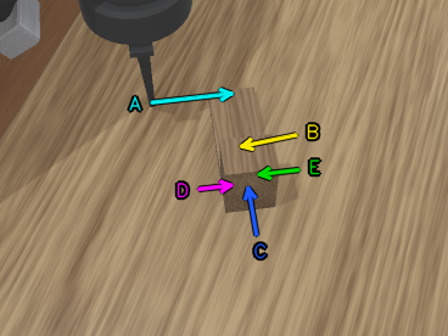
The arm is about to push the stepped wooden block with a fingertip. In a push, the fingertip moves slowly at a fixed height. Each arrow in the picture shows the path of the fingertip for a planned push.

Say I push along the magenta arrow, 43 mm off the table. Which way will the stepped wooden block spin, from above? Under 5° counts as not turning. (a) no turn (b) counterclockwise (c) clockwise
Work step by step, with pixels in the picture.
The push goes from (199, 189) to (230, 185).
In the picture, it goes mostly right.
The center of mass is at (244, 160). Projected to the push's height, it's at (245, 145).
The push's line passes below the center of mass.
Pushing right, below the center of mass, turns it counterclockwise.
Answer: b
